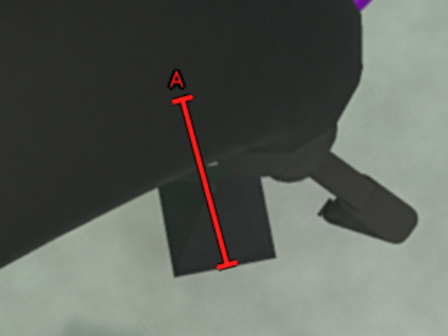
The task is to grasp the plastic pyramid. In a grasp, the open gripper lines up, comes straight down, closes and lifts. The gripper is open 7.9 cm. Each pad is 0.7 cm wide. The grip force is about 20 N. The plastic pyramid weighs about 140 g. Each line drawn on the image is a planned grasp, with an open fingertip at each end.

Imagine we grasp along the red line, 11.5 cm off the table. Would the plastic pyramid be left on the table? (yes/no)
no
